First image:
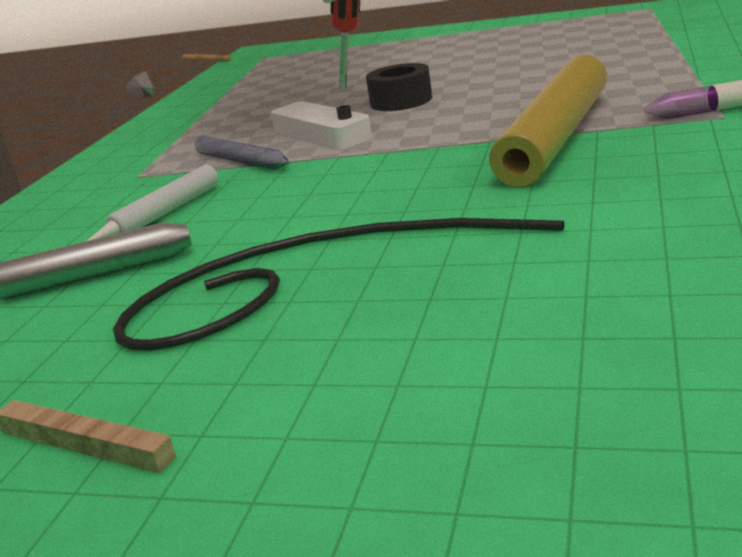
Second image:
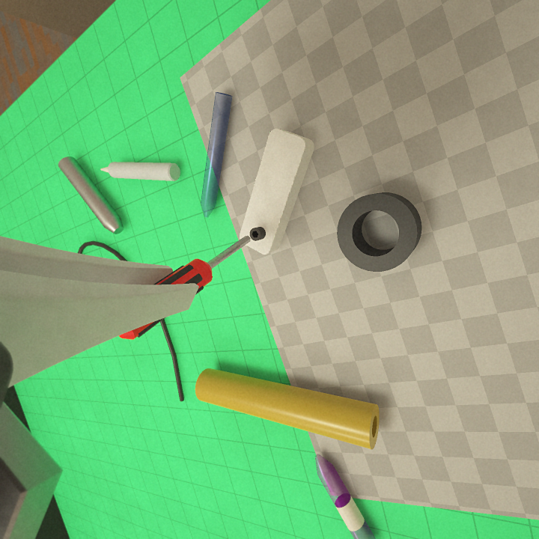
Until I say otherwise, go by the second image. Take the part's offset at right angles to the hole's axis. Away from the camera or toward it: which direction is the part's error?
Toward the camera.
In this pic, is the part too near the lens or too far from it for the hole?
Too near
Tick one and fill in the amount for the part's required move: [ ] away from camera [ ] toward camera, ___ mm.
Away from camera, 1.7 mm
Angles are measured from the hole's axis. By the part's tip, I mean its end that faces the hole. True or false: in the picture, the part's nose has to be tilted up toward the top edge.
False
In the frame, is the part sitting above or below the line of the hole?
Below
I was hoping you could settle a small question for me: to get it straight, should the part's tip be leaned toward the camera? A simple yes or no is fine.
No
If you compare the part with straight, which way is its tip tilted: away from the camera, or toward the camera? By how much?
Toward the camera, 13 degrees
